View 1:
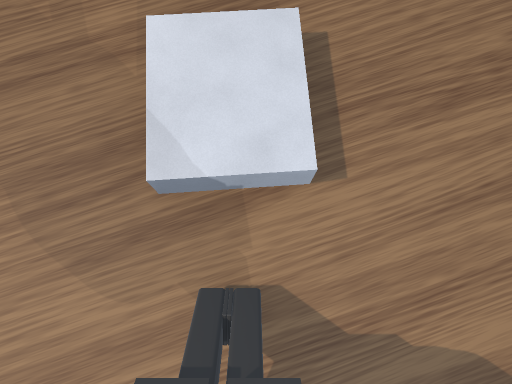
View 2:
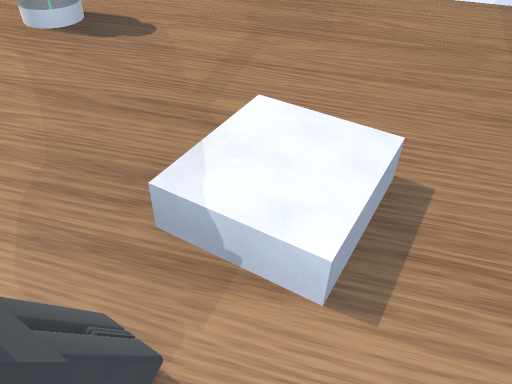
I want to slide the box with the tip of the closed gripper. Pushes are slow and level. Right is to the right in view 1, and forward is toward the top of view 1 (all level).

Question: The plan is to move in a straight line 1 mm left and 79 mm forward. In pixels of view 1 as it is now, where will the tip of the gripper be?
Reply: (231, 139)

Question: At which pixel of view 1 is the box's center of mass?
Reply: (228, 100)

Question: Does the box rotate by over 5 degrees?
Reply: No

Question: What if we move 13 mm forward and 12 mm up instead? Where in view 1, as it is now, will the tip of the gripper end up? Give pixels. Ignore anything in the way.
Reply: (228, 272)

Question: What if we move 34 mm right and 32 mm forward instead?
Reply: (301, 231)

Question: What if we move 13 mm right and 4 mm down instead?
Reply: (257, 301)
